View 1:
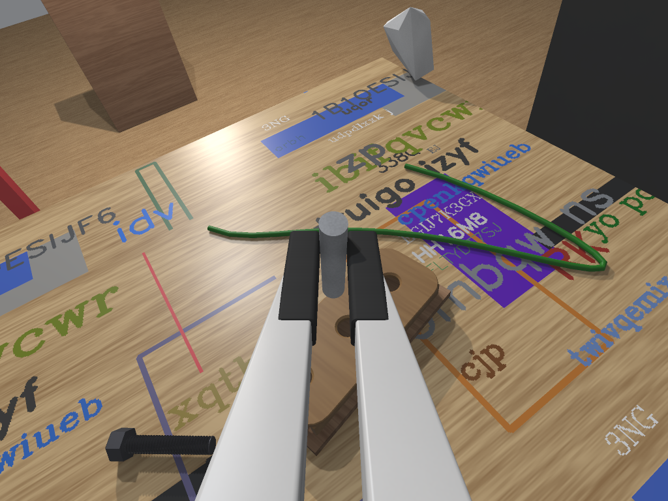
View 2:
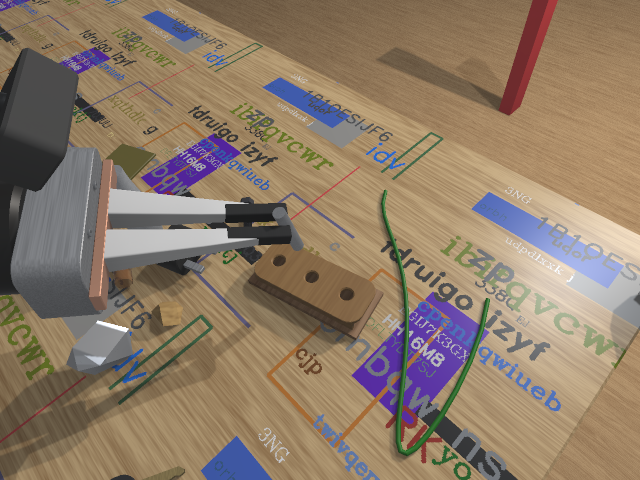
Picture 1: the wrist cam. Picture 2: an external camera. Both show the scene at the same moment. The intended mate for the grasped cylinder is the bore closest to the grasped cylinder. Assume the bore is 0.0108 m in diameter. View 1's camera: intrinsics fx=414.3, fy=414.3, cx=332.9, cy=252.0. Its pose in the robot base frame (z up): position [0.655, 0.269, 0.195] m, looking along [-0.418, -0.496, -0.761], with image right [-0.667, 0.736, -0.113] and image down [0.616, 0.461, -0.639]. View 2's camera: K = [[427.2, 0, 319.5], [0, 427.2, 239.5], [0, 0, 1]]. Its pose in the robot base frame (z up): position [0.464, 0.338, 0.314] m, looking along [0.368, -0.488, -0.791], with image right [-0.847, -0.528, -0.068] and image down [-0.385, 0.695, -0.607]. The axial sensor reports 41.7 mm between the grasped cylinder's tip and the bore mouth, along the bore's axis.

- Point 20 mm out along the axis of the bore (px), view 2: (309, 263)
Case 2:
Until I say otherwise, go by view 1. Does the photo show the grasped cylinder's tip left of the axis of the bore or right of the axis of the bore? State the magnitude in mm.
Left, 3.2 mm
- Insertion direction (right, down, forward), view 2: [0.07, 0.61, 0.79]
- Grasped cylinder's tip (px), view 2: (297, 245)
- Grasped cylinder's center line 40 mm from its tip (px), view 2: (282, 218)
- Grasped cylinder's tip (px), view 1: (333, 288)
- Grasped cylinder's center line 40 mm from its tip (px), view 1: (333, 235)
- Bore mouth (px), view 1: (347, 326)
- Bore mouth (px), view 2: (311, 276)
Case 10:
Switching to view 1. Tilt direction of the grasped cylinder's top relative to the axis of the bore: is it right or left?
Right
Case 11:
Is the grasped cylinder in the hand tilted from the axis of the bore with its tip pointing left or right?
Left
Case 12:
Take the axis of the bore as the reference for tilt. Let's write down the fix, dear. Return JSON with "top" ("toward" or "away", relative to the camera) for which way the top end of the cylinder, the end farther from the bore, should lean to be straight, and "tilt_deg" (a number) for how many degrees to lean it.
{"top": "away", "tilt_deg": 11}
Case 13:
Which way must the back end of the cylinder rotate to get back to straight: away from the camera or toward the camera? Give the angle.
Away from the camera, 11°
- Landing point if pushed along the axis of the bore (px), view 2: (303, 275)
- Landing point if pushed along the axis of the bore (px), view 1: (343, 338)
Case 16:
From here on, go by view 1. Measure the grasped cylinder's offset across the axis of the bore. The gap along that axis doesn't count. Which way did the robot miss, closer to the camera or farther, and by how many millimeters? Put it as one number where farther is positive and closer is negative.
-5.9 mm
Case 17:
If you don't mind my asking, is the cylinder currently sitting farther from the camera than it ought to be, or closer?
closer
